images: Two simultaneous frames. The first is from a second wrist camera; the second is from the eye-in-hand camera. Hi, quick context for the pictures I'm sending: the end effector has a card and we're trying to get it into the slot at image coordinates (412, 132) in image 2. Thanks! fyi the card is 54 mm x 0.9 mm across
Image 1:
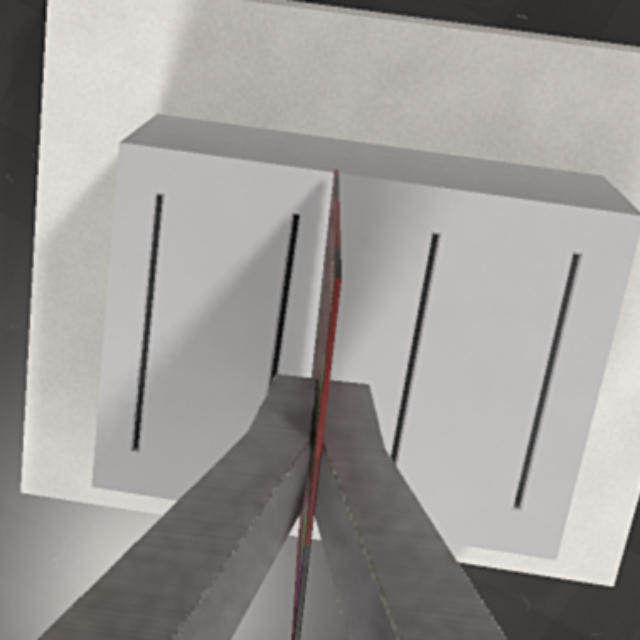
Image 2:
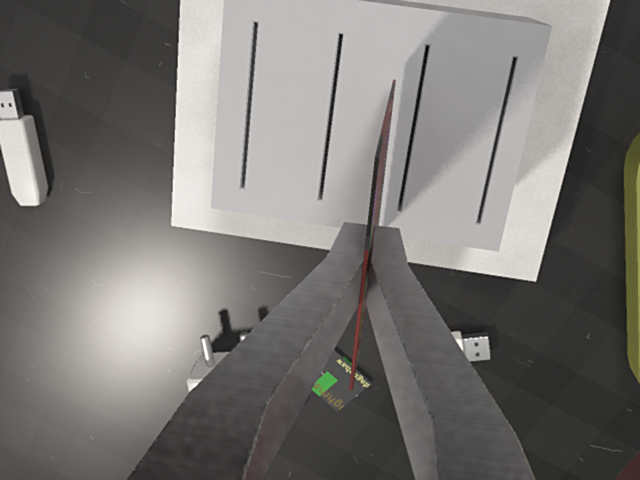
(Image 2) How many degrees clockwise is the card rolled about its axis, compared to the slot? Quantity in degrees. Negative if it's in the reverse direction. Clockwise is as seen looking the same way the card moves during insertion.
-2
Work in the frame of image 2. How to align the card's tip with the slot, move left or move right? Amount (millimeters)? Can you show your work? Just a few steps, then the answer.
Leading end at (384, 164), slot at (412, 132)
Gap along the axis ≈ 4.7 mm
Pushed straight in, it lands at (384, 160)
Its miss has a component of 26.5 px left
Scale that way ≈ 3.1 px/mm
Offset = 26.5 / 3.1 = 8.5 mm
Final answer: 8.5 mm right
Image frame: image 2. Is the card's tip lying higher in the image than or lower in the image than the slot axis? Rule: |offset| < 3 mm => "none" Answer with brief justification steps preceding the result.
Leading end at (384, 164), slot at (412, 132)
Gap along the axis ≈ 4.7 mm
Pushed straight in, it lands at (384, 160)
Its miss has a component of 28.7 px toward the bottom of the picture
Scale that way ≈ 3.03 px/mm
Offset = 28.7 / 3.03 = 9.5 mm
Final answer: Lower
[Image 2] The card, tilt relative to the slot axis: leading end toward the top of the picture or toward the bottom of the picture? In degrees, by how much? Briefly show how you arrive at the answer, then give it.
Leading end at (384, 164)
50 mm back along its center line: (374, 220)
If it were straight, that would be at (380, 215)
The difference has a component of 5.1 px toward the bottom of the picture
At about 3.71 px/mm, that's 5.1 / 3.71 = 1.4 mm
Its rear end leans asin(1.4 / 50) = 2° that way, so its leading end points toward the top of the picture
Final answer: 2° up
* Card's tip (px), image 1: (320, 310)
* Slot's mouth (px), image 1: (277, 347)
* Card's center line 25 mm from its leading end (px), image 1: (319, 347)
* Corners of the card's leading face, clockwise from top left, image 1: (333, 176), (338, 177), (309, 433), (305, 432)
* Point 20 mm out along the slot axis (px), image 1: (269, 381)
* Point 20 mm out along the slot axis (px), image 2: (413, 147)
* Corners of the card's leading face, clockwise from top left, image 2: (392, 83), (395, 84), (377, 237), (374, 237)
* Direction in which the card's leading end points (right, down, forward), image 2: [0.14, -0.39, 0.91]
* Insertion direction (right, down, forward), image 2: [0.11, -0.37, 0.92]
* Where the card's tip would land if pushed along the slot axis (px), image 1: (321, 303)
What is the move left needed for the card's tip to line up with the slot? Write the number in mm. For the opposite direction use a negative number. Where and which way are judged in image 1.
6.9
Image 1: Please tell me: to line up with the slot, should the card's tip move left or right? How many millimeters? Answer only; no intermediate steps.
6.9 mm left
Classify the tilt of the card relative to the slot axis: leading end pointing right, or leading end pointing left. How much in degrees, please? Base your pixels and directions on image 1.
1° left
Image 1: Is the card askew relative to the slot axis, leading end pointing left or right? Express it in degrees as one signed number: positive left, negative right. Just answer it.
1
